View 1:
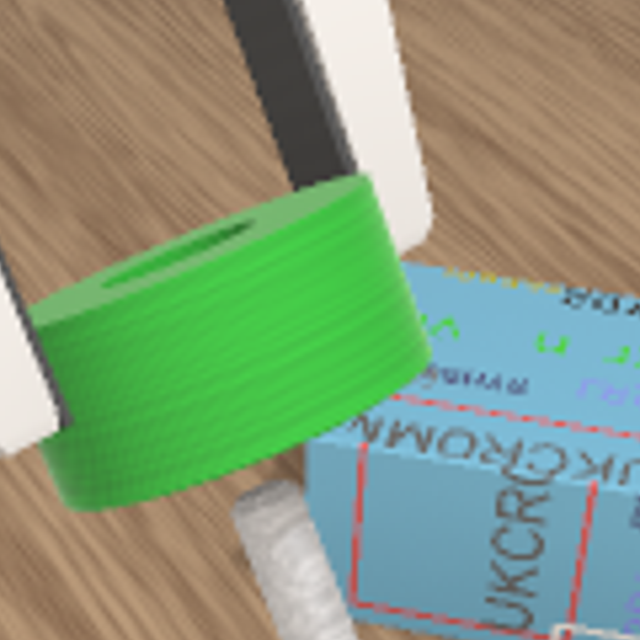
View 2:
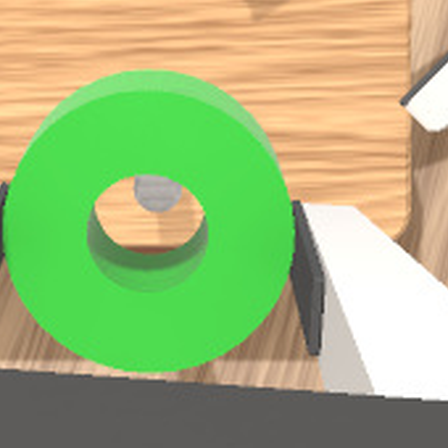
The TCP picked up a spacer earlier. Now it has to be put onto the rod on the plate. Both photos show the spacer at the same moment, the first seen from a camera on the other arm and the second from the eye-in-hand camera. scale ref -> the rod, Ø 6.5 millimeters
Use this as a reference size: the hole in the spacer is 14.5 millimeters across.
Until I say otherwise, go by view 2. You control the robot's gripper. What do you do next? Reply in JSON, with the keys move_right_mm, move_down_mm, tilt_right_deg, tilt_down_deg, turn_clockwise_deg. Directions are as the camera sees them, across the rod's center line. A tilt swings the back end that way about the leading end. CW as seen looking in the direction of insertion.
{"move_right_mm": 0.9, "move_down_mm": 0.1, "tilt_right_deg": 0, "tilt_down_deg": 0, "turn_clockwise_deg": 0}
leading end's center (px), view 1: (246, 429)
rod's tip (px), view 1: (260, 489)
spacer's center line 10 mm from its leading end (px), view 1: (203, 320)
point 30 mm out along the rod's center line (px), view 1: (130, 157)
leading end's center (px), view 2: (150, 200)
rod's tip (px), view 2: (157, 191)
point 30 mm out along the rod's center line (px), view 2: (152, 256)
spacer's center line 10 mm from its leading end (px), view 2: (148, 220)
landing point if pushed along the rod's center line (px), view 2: (150, 190)
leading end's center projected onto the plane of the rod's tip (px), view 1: (268, 485)

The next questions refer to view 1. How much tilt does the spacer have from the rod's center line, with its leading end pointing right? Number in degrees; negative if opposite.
0
